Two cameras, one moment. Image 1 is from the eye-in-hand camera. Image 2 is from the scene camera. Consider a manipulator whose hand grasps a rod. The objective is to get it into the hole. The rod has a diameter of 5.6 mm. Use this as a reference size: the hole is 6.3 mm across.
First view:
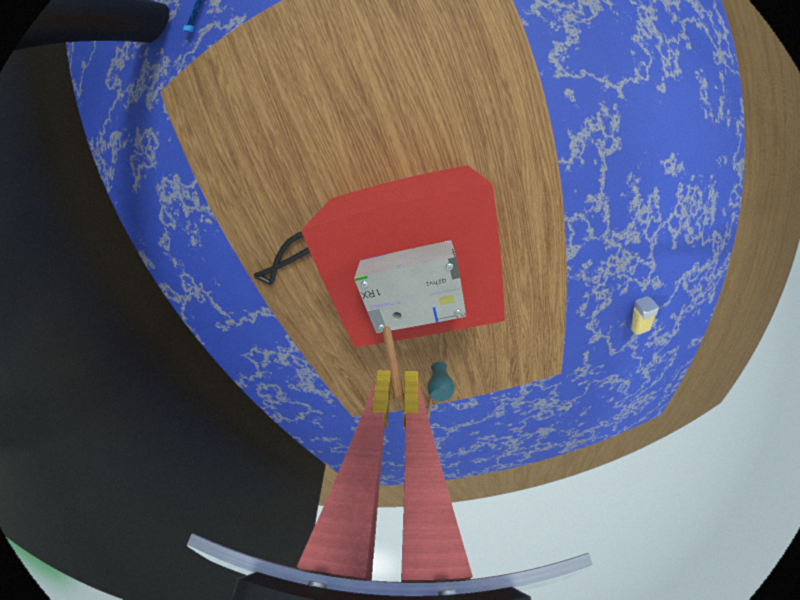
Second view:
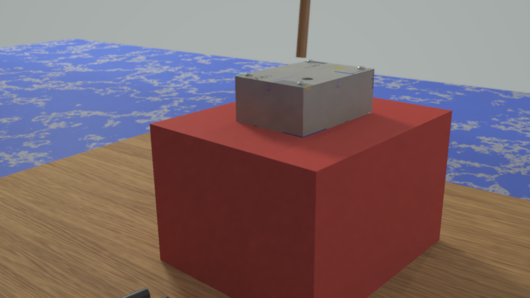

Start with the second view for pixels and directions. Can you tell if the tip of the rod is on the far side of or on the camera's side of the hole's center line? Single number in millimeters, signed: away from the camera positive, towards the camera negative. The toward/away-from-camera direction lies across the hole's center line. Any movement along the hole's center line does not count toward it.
-6
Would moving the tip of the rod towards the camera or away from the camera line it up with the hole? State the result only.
away
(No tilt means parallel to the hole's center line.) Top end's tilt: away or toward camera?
away
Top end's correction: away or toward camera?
toward
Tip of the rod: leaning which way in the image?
Left
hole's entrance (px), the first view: [396, 315]
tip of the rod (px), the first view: [386, 329]
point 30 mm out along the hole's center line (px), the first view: [394, 345]
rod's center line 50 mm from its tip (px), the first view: [395, 380]
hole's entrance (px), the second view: [307, 78]
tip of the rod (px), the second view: [300, 57]
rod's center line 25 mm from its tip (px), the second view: [304, 9]
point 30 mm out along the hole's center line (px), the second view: [308, 22]
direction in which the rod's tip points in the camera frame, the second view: [-0.07, 0.99, 0.13]
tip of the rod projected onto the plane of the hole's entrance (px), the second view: [300, 80]
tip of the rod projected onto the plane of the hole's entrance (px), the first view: [387, 318]
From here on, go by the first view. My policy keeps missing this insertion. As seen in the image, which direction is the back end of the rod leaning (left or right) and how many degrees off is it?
Right, 9 degrees
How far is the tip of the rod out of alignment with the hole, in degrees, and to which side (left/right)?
9 degrees, left
